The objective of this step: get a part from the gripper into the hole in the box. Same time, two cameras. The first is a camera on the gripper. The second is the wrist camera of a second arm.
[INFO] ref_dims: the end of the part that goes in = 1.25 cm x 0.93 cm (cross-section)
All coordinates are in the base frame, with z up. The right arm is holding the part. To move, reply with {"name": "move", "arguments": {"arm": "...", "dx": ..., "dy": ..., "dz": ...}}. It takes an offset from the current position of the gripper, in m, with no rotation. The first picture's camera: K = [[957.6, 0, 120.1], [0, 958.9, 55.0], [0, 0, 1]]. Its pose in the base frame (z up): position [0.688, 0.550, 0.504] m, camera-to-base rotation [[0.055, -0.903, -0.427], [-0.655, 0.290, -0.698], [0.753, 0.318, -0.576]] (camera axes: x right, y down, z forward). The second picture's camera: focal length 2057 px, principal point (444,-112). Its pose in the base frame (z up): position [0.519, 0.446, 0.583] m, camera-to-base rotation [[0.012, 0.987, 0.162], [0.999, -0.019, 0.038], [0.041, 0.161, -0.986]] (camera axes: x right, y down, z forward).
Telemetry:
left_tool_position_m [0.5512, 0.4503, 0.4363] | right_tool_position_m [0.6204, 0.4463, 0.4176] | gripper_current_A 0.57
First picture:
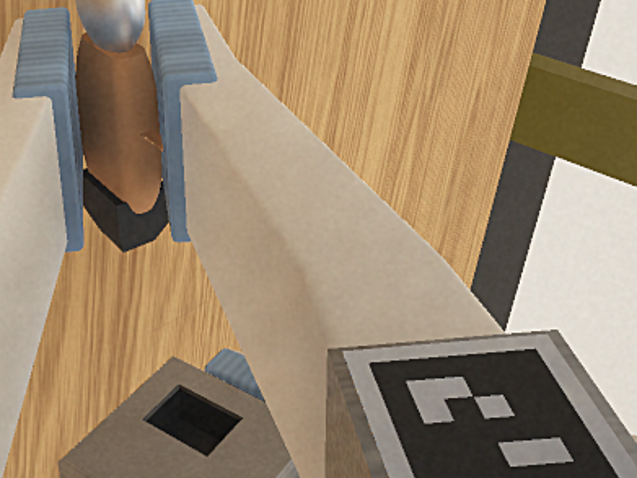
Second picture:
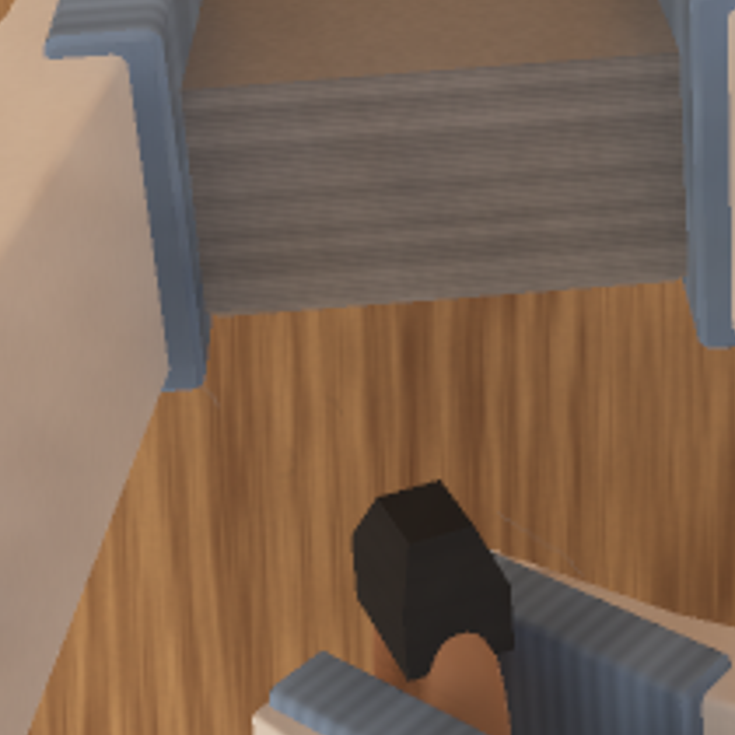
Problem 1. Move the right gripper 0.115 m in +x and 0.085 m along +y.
{"name": "move", "arguments": {"arm": "right", "dx": 0.1150, "dy": 0.0850, "dz": 0.0000}}
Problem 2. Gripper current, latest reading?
0.57 A
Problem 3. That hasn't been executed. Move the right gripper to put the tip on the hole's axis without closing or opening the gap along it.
{"name": "move", "arguments": {"arm": "right", "dx": 0.0013, "dy": -0.0013, "dz": 0.0103}}
